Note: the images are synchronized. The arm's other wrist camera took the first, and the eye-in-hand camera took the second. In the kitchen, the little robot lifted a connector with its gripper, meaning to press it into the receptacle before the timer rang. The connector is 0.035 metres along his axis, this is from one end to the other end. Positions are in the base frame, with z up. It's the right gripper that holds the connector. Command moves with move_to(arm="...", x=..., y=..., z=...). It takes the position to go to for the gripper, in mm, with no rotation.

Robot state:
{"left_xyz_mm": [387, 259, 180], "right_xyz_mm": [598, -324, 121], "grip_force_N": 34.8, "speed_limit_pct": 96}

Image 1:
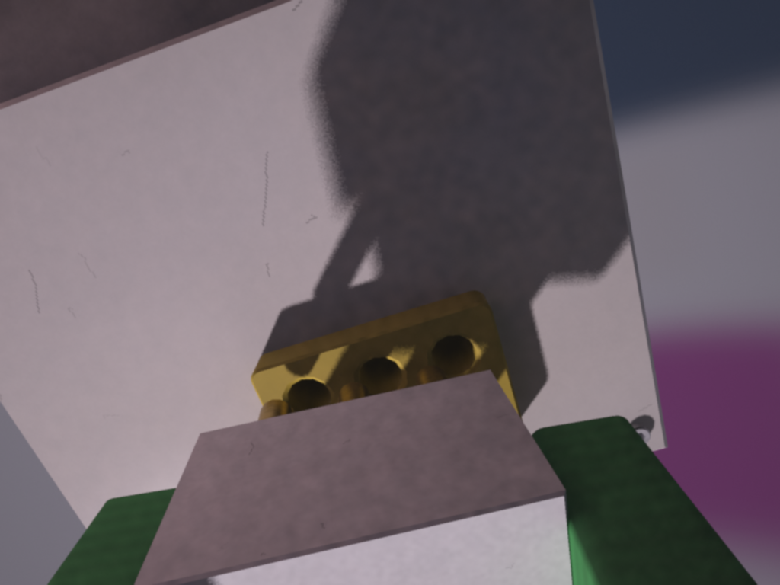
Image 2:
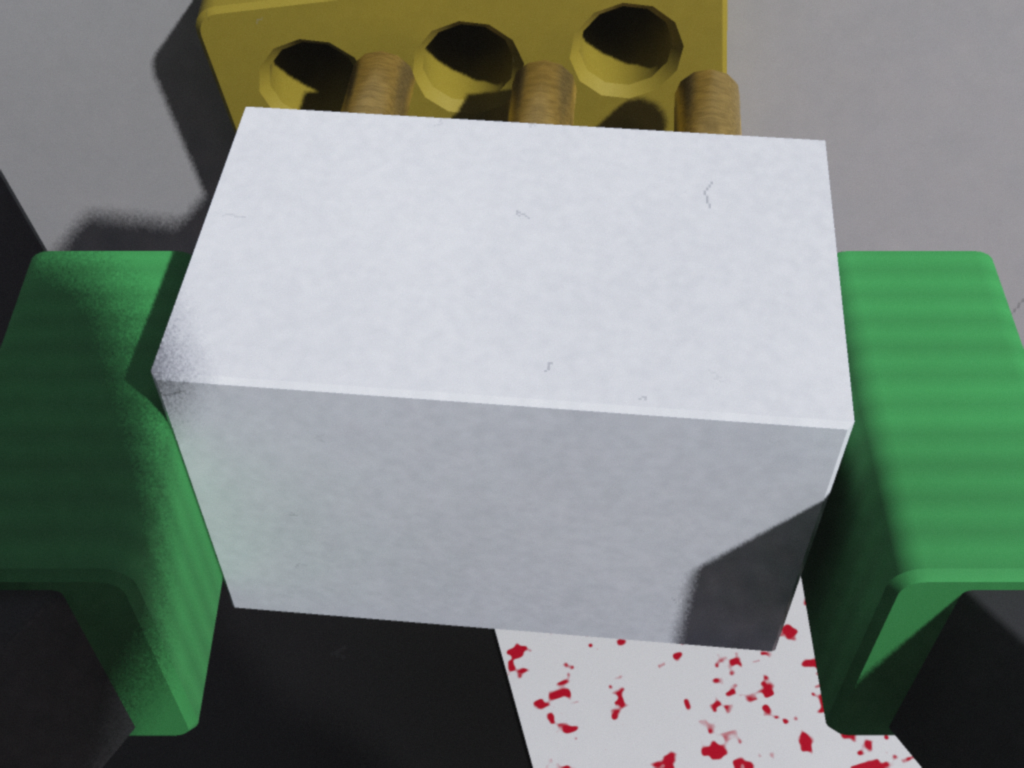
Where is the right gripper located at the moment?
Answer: [598, -324, 121]
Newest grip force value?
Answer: 34.8 N
